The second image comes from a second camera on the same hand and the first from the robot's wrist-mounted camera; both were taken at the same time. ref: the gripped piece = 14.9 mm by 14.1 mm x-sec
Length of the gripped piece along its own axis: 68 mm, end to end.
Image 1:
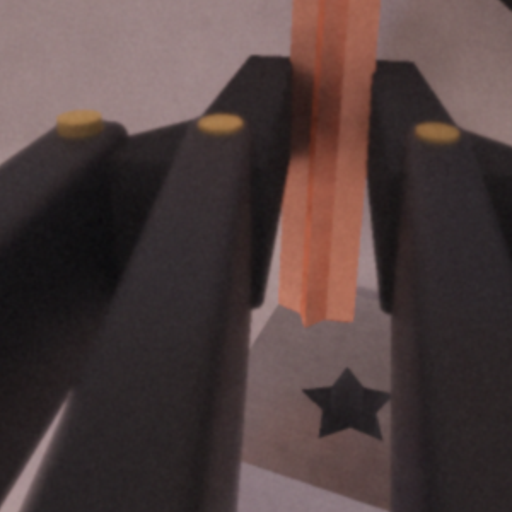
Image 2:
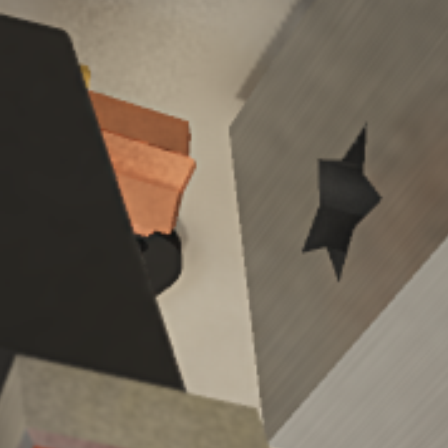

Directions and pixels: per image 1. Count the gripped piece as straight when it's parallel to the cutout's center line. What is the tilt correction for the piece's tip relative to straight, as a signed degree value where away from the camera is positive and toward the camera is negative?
+5.9°
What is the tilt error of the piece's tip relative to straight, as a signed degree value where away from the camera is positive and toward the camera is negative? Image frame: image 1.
-5.9°
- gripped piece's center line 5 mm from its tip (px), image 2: (137, 173)
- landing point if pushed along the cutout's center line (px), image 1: (314, 375)
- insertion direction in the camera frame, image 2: [0.96, 0.26, 0.15]
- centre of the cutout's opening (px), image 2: (340, 202)
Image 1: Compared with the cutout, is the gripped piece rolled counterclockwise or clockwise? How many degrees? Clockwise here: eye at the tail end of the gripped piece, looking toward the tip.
16.7 deg counterclockwise
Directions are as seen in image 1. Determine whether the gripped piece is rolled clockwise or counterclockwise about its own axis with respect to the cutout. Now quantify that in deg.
16.7 deg counterclockwise
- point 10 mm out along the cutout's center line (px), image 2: (260, 181)
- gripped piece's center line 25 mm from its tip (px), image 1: (327, 185)
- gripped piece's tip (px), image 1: (318, 309)
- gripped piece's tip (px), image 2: (177, 185)
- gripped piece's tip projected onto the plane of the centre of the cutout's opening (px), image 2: (302, 218)
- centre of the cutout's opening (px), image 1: (349, 404)
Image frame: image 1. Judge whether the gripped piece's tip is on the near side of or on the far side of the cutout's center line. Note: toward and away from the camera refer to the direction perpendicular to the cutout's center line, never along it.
far side
